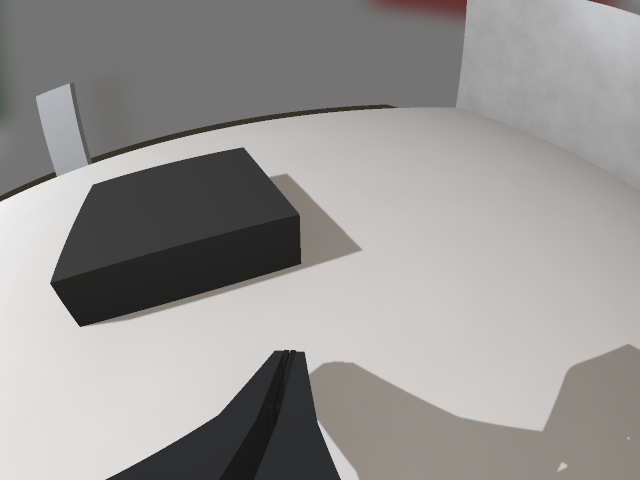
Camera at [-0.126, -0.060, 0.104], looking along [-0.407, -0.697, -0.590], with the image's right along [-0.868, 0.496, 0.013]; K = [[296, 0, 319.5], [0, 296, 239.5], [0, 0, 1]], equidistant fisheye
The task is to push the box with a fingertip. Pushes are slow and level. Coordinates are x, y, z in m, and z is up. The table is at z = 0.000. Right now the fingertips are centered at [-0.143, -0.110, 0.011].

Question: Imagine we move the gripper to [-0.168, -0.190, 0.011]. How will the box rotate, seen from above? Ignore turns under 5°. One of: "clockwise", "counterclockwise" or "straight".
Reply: counterclockwise

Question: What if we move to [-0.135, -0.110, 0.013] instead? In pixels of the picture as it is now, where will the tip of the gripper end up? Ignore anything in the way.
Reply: [268, 372]

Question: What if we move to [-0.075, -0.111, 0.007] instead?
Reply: [120, 429]
